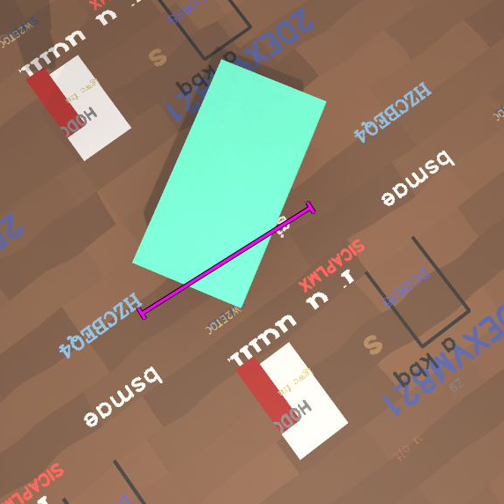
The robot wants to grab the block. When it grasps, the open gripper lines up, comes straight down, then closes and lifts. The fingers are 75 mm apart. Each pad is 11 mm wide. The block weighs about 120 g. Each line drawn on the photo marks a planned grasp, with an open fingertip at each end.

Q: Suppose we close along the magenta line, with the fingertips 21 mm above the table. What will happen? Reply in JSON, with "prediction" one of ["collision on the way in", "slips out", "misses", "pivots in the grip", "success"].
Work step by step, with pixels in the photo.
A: Open fingertips: (141, 313) and (310, 207)
Way in: clear.
The fingers overlap it by 24 mm from their tips.
They meet a corner or a slope.
That's too steep for friction to hold.
Answer: {"prediction": "slips out"}
